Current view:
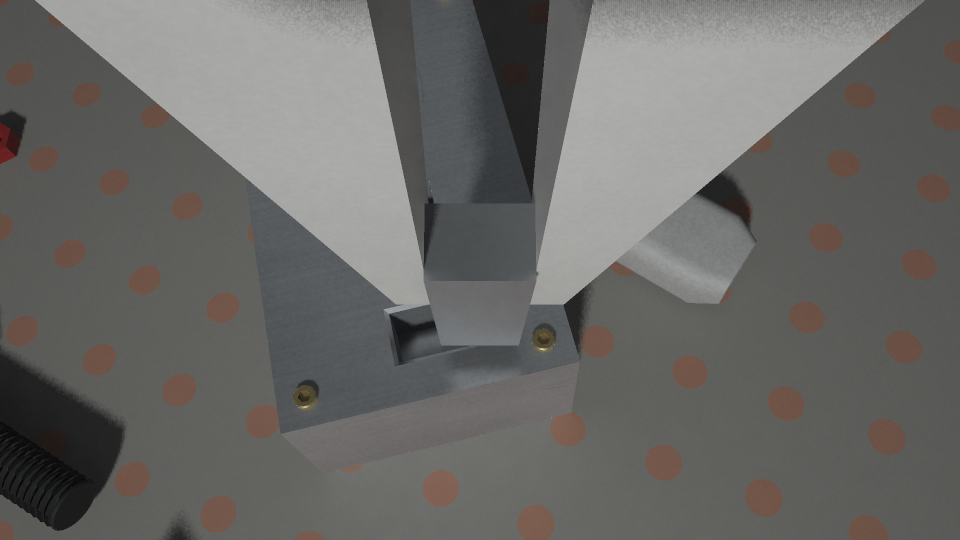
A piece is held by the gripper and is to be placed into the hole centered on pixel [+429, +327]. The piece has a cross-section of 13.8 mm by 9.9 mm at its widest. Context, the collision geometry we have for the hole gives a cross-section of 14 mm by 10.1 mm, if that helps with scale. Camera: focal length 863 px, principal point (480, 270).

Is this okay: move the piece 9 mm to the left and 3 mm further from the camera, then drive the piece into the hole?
Not yet. Swing the piece's rear end 10.7° further from the camera, pivoting on its tip. Roll it 13.5° anticlockwise, as seen from its rear end. Then make that move, and guide it straight in.
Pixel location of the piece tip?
(480, 318)
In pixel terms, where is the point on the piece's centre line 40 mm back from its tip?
(480, 261)
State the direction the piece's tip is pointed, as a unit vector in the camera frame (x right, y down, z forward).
[0.00, 0.24, 0.97]
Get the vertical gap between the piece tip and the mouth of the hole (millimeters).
8 mm
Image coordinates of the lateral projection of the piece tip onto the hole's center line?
(424, 311)
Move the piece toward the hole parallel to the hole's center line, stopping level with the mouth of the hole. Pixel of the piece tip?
(482, 334)
